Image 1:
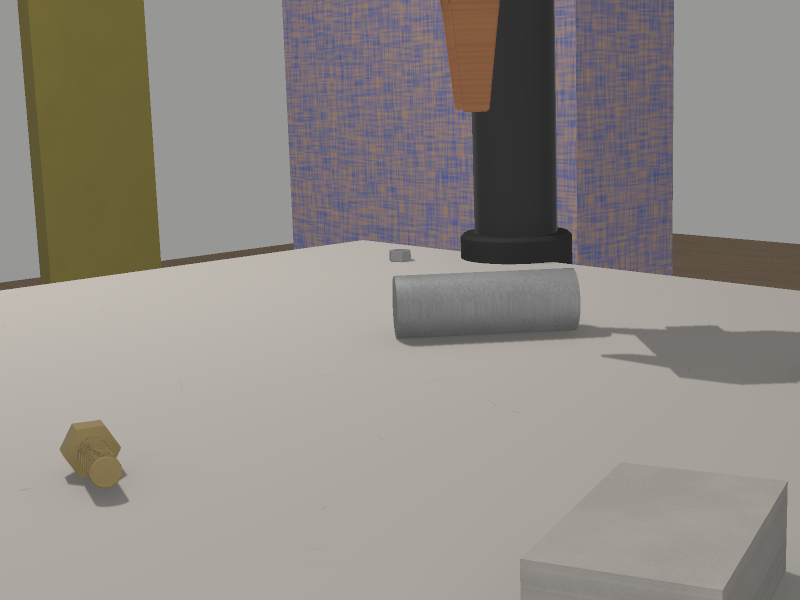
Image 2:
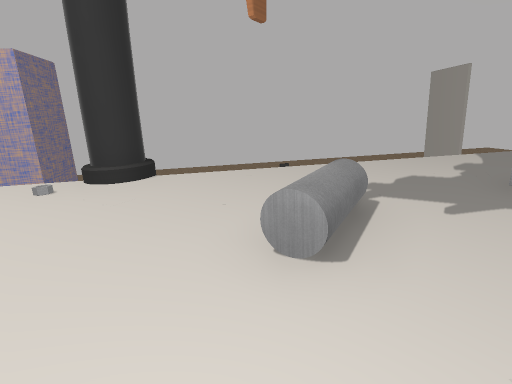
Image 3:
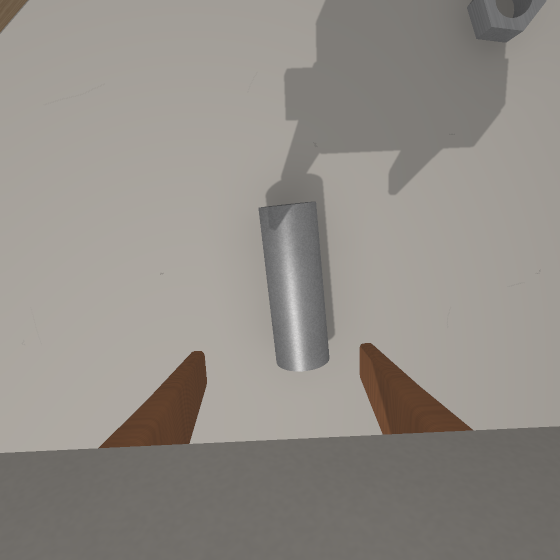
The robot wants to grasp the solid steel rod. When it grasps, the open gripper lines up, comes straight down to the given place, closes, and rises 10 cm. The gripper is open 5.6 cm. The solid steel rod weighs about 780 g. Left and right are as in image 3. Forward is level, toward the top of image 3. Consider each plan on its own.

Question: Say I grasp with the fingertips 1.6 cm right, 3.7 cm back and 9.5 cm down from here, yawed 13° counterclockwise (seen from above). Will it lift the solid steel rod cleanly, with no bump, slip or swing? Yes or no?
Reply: No

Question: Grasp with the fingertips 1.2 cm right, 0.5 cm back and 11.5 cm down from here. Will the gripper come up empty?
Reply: No

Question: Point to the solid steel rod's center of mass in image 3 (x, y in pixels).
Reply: (295, 285)

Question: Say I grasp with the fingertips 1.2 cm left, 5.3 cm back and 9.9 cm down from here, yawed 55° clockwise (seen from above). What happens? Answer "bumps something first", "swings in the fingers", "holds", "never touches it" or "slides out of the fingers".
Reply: never touches it

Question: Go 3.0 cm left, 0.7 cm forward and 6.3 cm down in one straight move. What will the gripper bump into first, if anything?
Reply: Nothing

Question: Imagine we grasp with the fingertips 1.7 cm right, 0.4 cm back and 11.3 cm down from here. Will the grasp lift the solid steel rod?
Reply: Yes
